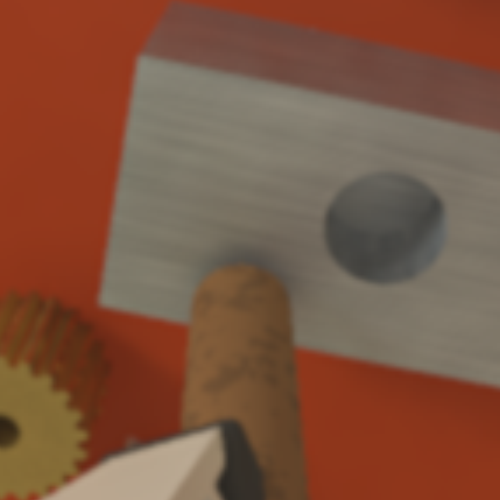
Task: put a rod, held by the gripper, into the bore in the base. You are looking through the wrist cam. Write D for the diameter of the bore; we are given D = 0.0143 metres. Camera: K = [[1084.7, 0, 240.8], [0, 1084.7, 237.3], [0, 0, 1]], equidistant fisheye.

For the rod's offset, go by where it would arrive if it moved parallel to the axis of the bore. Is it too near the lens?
No
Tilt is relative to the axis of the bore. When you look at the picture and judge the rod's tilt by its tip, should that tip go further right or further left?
The tip should go further right.
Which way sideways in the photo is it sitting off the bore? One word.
left
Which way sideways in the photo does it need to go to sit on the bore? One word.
right
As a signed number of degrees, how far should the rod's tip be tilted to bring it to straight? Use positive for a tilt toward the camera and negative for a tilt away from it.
+2°
